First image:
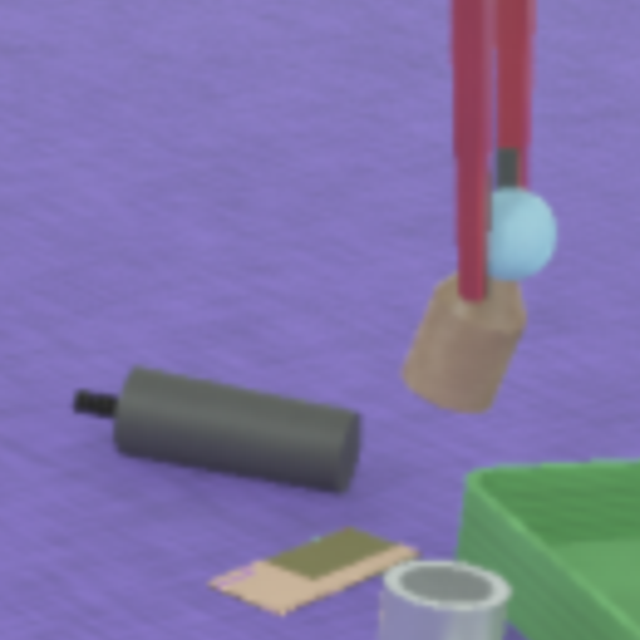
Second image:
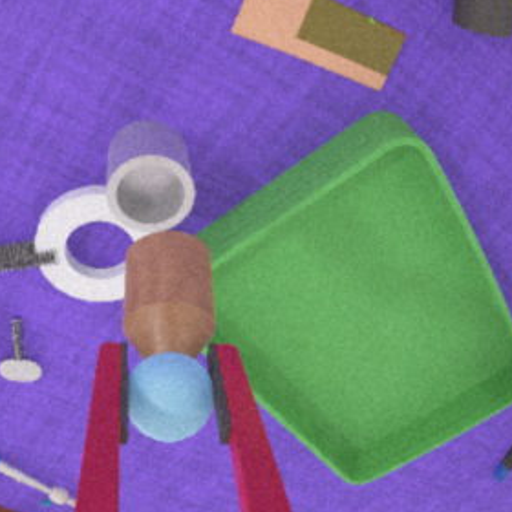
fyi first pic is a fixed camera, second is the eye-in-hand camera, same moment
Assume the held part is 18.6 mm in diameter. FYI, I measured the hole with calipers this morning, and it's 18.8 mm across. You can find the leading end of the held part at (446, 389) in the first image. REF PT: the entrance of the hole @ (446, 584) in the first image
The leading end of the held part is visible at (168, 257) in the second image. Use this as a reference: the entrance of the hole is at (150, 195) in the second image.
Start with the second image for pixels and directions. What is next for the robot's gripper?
Tilt the held part's tail end 3° right and 15° closer to the camera, pivoting on its leading end. Move the held part 3.0 mm left and 5.6 mm farther from the camera. Then slide it straight in.
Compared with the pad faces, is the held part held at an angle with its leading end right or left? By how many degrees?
2° right
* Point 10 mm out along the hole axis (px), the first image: (453, 536)
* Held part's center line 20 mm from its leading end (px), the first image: (484, 298)
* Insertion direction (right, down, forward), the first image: [-0.07, 0.90, 0.44]
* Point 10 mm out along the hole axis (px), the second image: (151, 214)
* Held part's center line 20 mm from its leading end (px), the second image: (169, 335)
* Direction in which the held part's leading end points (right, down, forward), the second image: [0.04, -0.80, 0.60]
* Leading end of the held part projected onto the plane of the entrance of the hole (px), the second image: (159, 176)
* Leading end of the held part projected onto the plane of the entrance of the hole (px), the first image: (422, 574)
